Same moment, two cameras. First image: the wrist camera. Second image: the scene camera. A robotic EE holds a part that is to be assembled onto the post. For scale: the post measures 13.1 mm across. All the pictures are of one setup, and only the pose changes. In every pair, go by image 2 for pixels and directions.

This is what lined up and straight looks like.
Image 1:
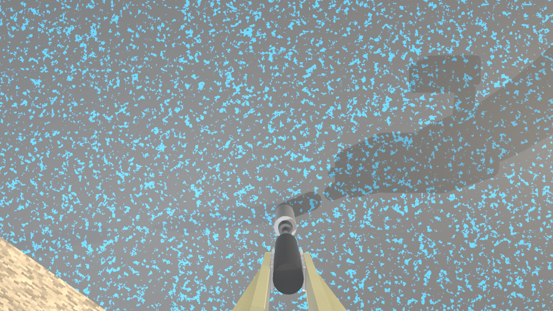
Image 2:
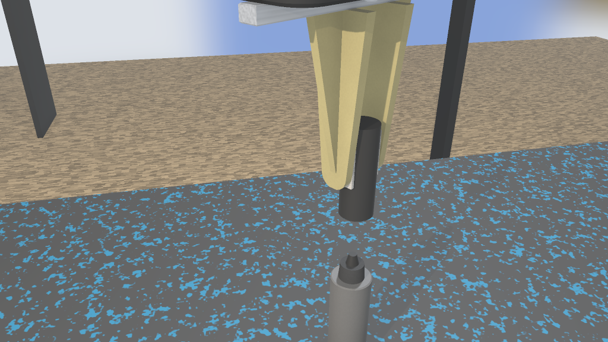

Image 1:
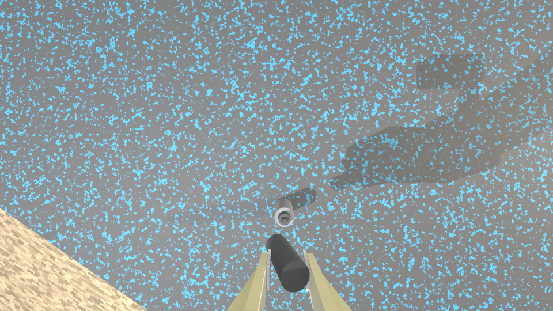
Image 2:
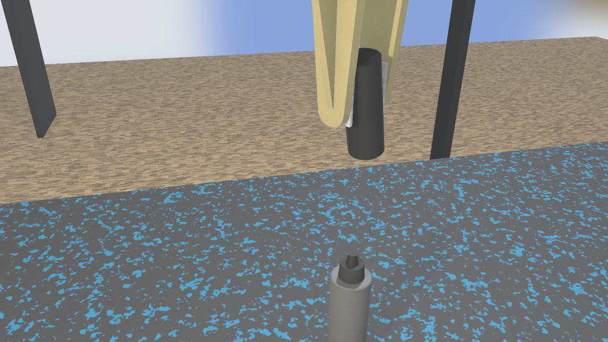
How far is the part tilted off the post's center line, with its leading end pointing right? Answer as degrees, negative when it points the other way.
+6

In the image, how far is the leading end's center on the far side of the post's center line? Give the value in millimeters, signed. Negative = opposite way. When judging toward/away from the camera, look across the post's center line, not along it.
+6.0

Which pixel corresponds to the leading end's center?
(366, 149)

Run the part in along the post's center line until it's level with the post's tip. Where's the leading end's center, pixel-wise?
(358, 247)
